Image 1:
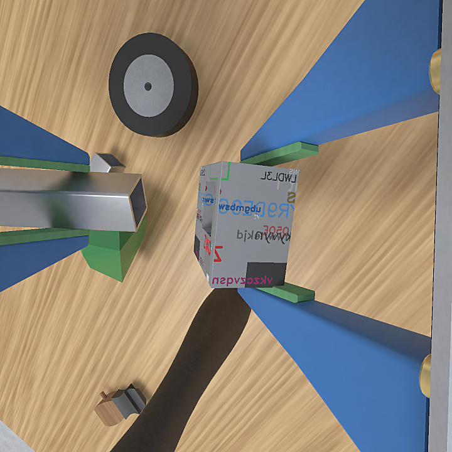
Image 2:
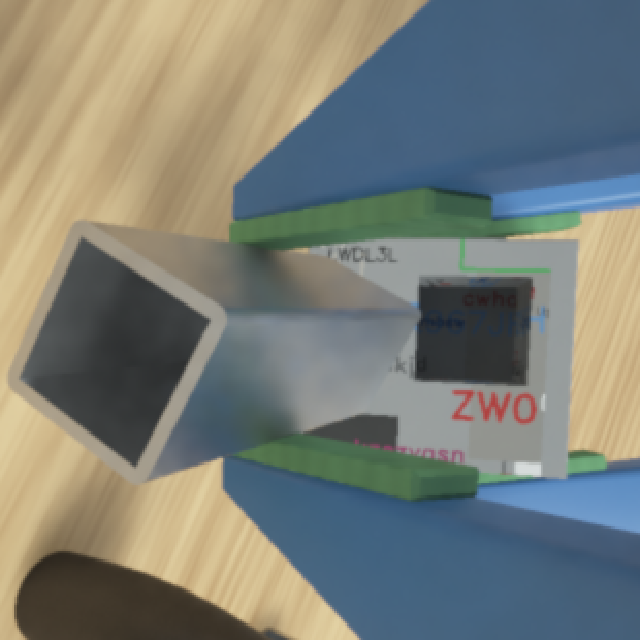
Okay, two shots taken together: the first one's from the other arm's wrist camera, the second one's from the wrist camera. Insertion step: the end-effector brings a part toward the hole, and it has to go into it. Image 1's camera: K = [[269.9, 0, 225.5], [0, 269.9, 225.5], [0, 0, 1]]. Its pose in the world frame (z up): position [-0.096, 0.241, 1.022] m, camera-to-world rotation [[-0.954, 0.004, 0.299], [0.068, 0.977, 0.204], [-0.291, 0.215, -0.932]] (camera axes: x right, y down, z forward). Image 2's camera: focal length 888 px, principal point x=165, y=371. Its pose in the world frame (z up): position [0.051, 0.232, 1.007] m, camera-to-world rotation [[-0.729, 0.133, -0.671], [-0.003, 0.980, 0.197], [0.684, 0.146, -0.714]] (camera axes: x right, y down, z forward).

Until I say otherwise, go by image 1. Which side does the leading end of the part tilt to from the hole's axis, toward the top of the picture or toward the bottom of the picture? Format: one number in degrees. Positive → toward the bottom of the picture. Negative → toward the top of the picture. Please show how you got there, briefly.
Leading end at x=138, y=202
30 mm back along its center line: x=51, y=198
If it were straight, that would be at x=39, y=195
The difference has a component of 2.7 px toward the bottom of the picture
At about 3.05 px/mm, that's 2.7 / 3.05 = 0.9 mm
Its back end leans asin(0.9 / 30) = 2° that way, so its leading end points toward the top of the picture
Final answer: -2
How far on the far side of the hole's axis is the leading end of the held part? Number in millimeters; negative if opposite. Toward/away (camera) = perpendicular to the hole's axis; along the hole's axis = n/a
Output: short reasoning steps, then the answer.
Leading end at x=138, y=202, hole at x=208, y=207
Gap along the axis ≈ 21.1 mm
Pushed straight in, it lands at x=199, y=206
Its miss has a component of 8.4 px further from the camera
Scale that way ≈ 0.5 px/mm
Offset = 8.4 / 0.5 = 16.8 mm
Final answer: 16.8
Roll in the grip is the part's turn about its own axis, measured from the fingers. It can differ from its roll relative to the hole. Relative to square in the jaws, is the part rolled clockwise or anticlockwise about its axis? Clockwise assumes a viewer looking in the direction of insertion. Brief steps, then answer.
Across its leading end, its midline runs from x=135, y=183 to x=142, y=220
Square in the fingers, that would run from x=138, y=180 to x=139, y=224
So it's rolled about 28° clockwise
Final answer: Clockwise
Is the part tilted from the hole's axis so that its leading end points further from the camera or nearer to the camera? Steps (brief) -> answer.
If it were straight, the part would be seen about 94° from end-on
It's seen about 108° from end-on
Its back end leans 108 - 94 = 14° further from the camera, so its leading end points nearer to the camera
Final answer: Nearer
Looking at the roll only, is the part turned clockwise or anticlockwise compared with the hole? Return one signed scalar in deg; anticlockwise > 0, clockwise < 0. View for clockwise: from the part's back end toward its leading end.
-28
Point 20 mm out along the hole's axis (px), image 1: x=138, y=202
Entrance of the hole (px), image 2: x=472, y=330
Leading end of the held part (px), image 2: x=341, y=334
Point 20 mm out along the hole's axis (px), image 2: x=482, y=325
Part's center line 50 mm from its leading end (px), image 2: x=122, y=350
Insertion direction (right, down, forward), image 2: [0.27, -0.02, 0.96]
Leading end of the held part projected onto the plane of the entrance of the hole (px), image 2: x=352, y=337
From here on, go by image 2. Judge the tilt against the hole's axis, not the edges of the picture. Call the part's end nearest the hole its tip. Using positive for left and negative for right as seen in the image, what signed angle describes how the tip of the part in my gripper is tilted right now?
-15°
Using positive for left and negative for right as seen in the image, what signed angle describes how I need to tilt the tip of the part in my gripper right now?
15°
